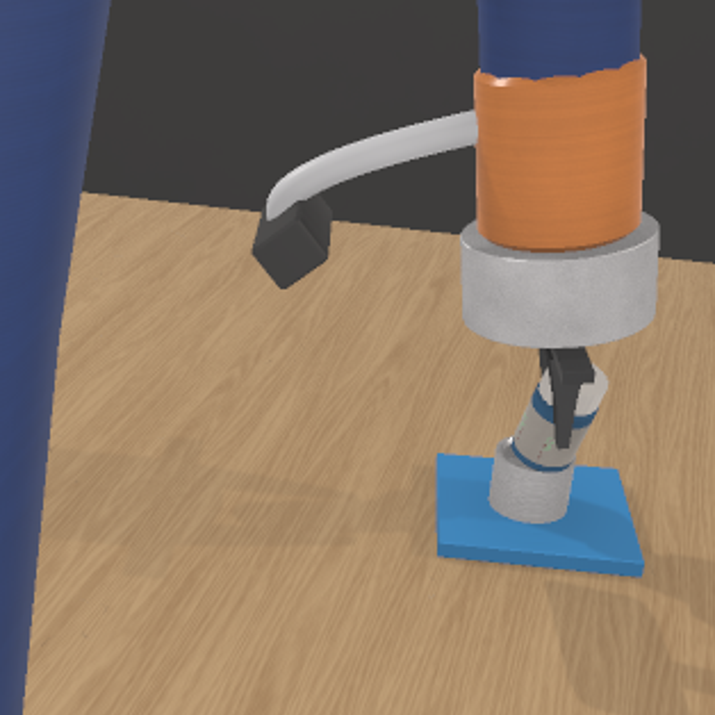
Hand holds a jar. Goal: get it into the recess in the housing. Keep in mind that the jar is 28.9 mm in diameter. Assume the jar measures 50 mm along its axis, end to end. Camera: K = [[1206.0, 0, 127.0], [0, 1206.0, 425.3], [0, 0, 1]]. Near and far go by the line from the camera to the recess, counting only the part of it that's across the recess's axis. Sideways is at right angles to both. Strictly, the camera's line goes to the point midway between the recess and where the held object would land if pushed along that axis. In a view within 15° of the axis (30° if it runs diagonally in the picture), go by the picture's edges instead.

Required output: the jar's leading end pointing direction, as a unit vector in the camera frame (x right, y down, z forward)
[-0.12, 0.72, 0.68]

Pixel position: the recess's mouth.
[535, 452]

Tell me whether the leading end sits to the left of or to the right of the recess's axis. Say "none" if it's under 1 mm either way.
Right

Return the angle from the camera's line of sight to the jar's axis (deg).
52

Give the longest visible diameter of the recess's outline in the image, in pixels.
65

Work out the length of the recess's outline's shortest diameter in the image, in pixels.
28

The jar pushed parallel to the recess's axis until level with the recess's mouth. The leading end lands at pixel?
[538, 461]

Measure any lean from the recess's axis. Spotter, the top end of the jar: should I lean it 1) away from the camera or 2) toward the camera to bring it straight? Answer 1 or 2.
1

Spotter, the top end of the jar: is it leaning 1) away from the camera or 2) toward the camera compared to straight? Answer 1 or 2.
2

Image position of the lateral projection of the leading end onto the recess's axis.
[536, 445]

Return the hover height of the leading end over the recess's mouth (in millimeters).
3.9

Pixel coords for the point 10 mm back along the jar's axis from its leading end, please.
[546, 439]

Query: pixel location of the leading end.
[539, 453]

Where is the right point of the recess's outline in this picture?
[567, 457]

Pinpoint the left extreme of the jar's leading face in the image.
[513, 445]

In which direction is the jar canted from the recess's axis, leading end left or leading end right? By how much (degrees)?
13° left

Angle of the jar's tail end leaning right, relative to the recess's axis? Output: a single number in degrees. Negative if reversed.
13

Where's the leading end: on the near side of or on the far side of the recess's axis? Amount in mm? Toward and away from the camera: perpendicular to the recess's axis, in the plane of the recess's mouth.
Hard to tell from this view: probably between 11.0 mm to the near side and 1.0 mm to the near side. A closer look or another angle would help.

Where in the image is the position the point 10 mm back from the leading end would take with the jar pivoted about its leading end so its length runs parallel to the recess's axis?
[542, 435]

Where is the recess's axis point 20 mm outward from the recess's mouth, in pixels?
[541, 416]
